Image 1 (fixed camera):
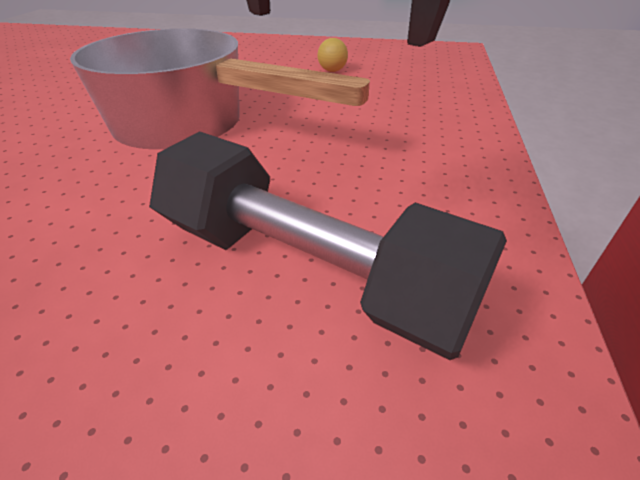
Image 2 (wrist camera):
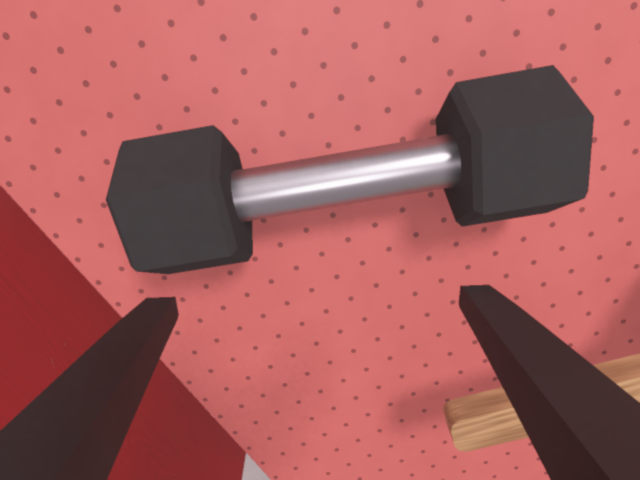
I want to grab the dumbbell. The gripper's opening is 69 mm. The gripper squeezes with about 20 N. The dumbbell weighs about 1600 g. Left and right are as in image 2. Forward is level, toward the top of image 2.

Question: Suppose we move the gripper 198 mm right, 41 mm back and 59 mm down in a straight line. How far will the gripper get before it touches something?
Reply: All the way
